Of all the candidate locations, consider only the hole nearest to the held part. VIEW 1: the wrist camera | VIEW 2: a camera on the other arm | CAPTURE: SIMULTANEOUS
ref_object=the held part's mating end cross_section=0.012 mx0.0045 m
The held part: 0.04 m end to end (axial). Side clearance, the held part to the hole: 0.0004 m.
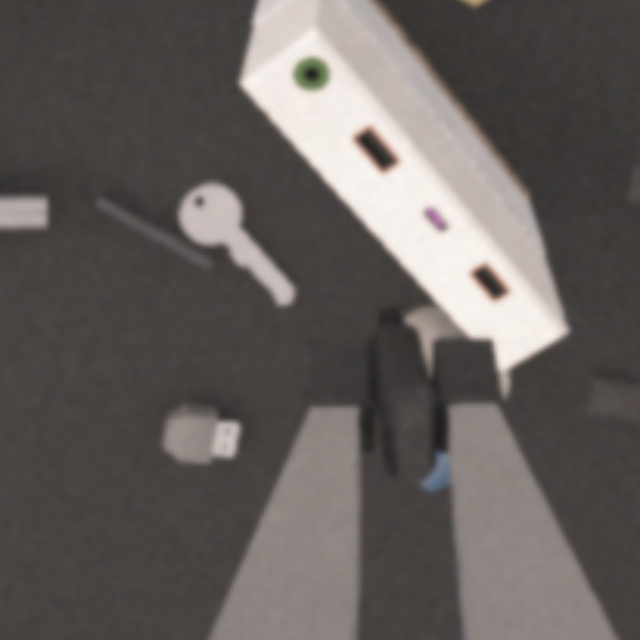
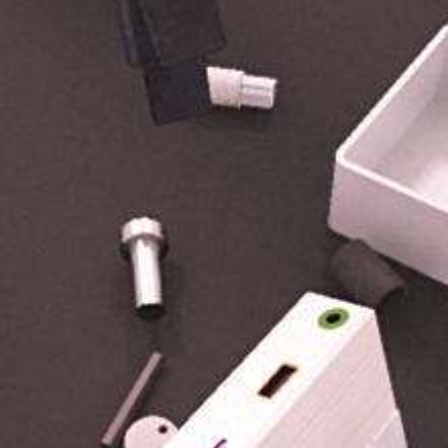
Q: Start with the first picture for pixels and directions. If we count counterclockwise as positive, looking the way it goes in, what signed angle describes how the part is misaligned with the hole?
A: -36°
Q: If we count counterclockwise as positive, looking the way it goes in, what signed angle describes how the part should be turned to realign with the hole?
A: 36°
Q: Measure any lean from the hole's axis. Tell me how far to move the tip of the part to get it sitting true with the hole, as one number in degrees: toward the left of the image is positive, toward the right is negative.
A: -3°
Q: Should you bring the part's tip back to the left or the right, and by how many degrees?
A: The right, 3°
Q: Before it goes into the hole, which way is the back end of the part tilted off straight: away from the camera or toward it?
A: The back end is tilted 11° toward the camera.
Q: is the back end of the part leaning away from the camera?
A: no
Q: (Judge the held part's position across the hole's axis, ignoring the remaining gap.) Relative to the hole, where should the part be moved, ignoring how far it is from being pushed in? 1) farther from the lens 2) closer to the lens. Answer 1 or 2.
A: 1
